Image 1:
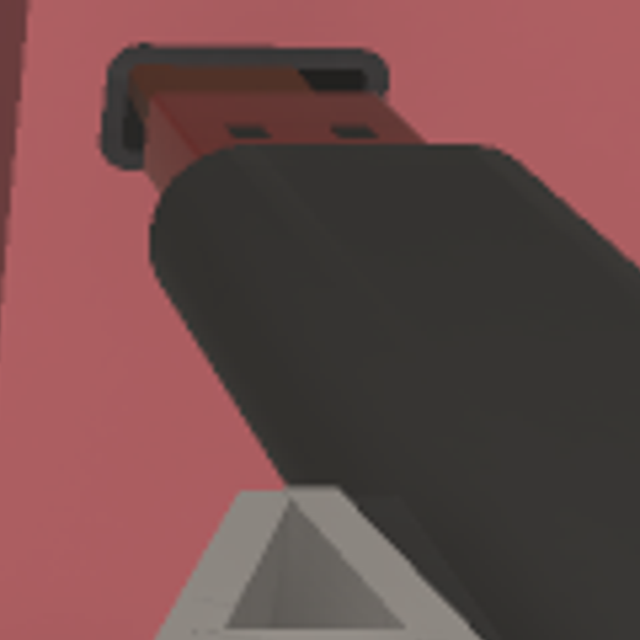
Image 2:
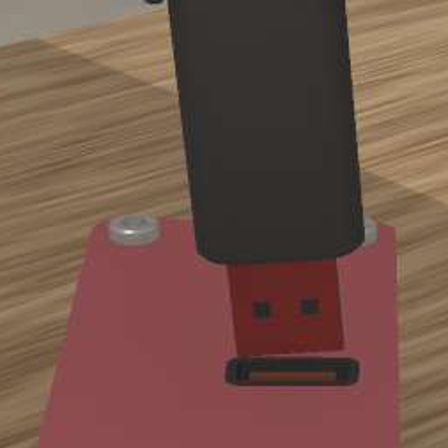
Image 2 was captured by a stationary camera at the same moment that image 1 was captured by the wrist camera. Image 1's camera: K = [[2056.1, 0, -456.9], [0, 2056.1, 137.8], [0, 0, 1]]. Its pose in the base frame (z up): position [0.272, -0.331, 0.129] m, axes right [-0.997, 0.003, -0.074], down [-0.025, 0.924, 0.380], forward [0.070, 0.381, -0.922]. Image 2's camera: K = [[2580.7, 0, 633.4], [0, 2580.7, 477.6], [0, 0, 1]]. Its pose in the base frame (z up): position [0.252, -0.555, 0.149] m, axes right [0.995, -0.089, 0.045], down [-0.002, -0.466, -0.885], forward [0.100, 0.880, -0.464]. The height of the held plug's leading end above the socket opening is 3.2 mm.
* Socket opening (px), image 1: (242, 110)
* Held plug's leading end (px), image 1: (258, 131)
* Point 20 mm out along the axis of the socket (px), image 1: (348, 272)
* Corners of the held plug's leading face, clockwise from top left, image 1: (149, 91), (378, 91), (365, 170), (140, 170)
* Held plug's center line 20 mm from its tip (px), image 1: (405, 302)
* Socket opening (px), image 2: (292, 371)
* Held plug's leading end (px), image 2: (291, 346)
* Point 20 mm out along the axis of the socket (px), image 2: (289, 206)
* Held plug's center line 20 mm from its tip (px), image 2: (274, 179)
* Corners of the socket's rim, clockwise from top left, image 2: (237, 361), (348, 362), (348, 381), (235, 381)
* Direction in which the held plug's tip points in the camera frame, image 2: [0.03, 0.88, 0.47]
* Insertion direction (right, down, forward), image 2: [-0.04, 0.88, 0.46]
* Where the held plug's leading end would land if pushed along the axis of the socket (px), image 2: (291, 371)
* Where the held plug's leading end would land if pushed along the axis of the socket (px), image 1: (244, 109)
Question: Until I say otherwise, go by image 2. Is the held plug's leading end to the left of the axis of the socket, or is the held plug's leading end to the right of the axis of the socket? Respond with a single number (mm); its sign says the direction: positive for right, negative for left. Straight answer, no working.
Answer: -0.1
